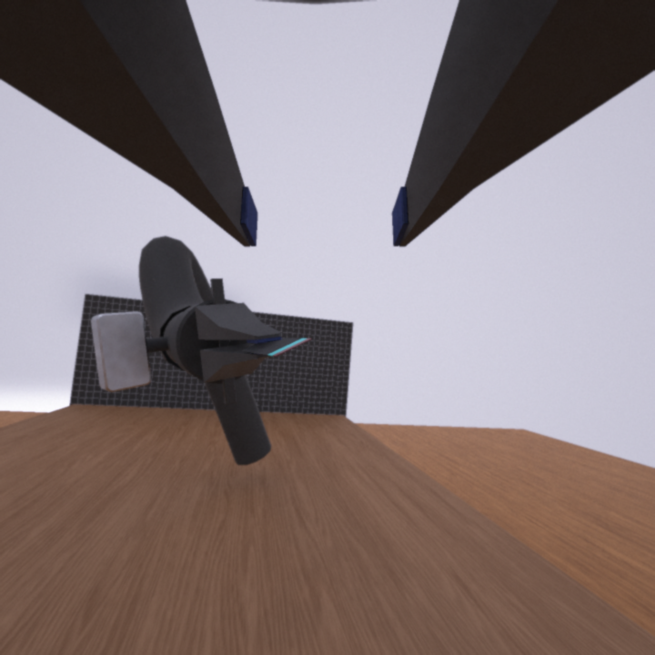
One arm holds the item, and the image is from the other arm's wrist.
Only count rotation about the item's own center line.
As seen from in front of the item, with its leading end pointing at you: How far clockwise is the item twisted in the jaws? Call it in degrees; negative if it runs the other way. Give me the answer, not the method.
-15.5

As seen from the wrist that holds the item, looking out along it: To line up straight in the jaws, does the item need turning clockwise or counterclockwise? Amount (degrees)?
15.5 deg counterclockwise
